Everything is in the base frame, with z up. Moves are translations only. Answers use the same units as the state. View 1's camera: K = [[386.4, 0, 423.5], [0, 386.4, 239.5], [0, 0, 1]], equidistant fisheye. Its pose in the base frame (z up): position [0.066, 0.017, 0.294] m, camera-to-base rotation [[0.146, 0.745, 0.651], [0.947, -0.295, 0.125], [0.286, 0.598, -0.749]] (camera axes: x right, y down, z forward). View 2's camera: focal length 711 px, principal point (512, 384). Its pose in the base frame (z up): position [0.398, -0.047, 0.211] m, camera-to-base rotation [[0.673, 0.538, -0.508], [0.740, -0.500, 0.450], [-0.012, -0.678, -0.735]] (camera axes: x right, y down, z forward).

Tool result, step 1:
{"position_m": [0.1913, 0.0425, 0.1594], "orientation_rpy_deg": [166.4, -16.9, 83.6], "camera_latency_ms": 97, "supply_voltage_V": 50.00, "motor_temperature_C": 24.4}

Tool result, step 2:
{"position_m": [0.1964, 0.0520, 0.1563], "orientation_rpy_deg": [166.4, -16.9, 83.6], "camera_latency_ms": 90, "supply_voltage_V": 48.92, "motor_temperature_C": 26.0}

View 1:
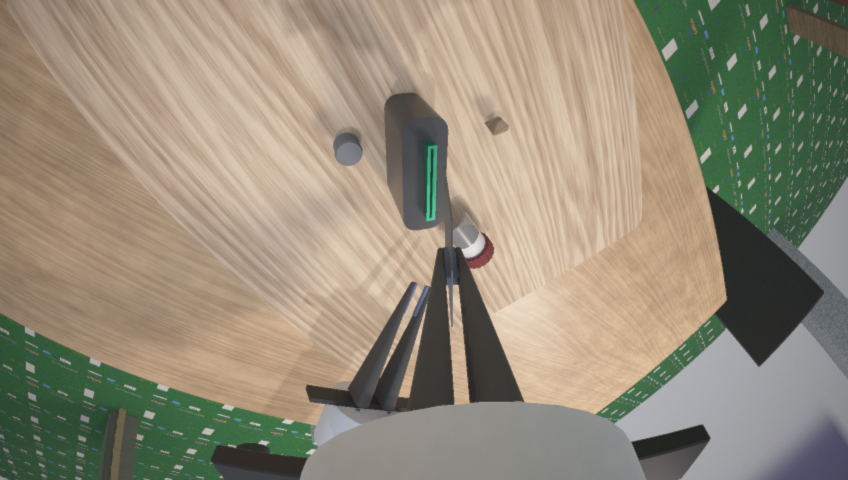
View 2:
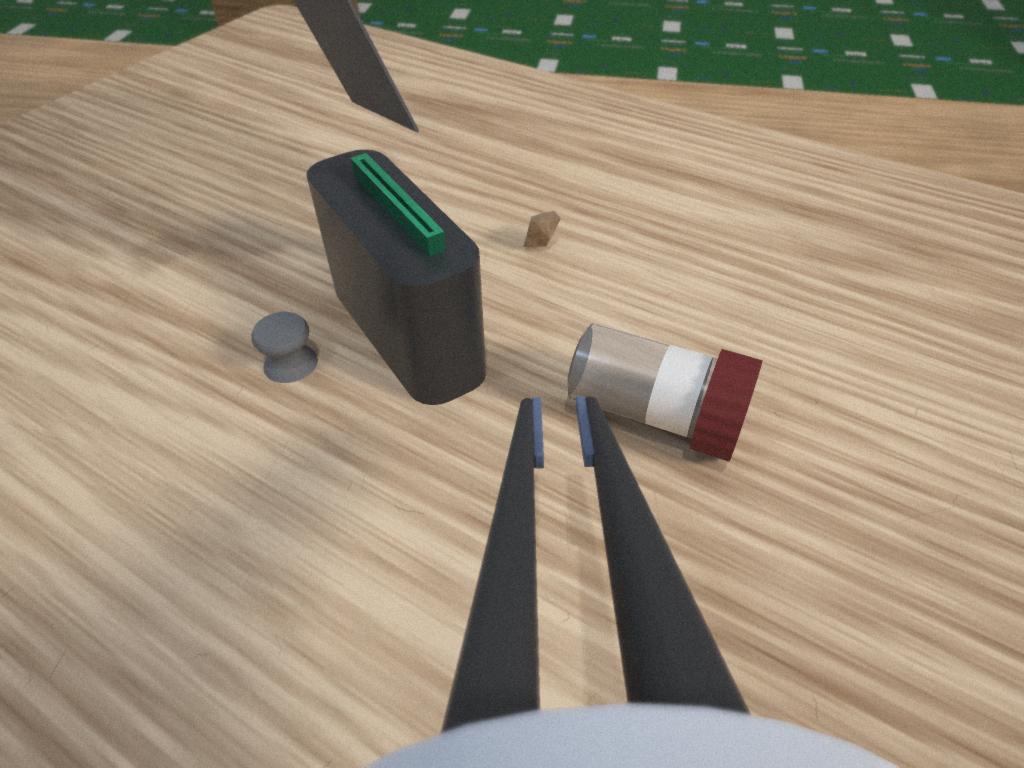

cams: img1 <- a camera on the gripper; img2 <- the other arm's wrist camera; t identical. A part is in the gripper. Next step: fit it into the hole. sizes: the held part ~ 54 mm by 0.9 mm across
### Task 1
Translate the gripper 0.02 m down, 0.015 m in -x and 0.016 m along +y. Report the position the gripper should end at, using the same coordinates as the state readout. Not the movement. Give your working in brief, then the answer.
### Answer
Now at [0.1964, 0.0520, 0.1563]
Move by [-0.0150, 0.0160, -0.0200]
x: 0.1964 - 0.0150 = 0.1814
y: 0.0520 + 0.0160 = 0.0680
z: 0.1563 - 0.0200 = 0.1363
Answer: [0.1814, 0.0680, 0.1363]
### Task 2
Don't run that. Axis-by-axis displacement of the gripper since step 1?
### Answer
[0.0051, 0.0095, -0.0031]
